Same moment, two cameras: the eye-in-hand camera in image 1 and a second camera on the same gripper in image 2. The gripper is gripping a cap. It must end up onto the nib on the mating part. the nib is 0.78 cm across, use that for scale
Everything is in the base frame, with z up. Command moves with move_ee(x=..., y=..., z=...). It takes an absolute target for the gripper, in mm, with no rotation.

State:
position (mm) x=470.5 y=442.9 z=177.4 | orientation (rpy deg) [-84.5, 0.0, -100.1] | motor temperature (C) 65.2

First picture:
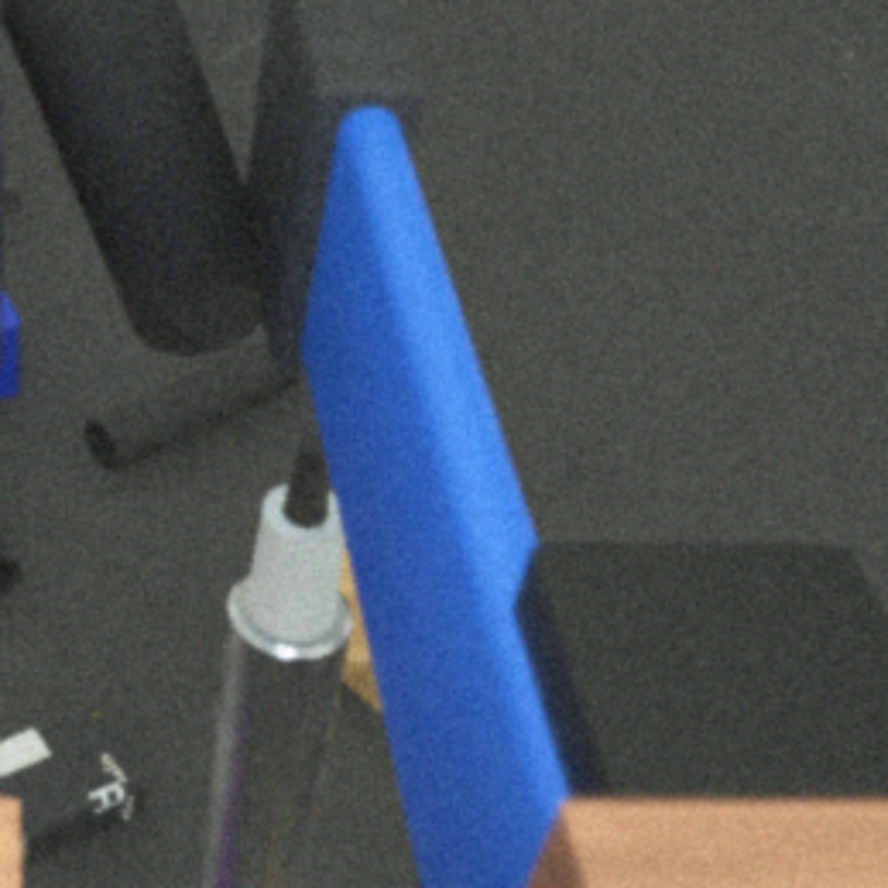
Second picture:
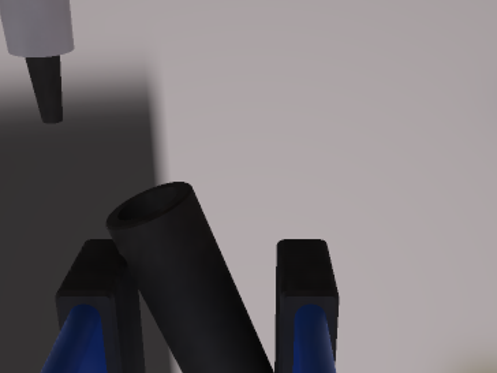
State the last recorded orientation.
[-84.5, 0.0, -100.1]

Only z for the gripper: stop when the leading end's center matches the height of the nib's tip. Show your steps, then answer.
Now at x=470.5 y=442.9 z=177.4
Move by x=0.0 y=0.0 z=-11.8
x: 470.5 + 0.0 = 470.5
y: 442.9 + 0.0 = 442.9
z: 177.4 - 11.8 = 165.6
=> move_ee(x=470.5, y=442.9, z=165.6)
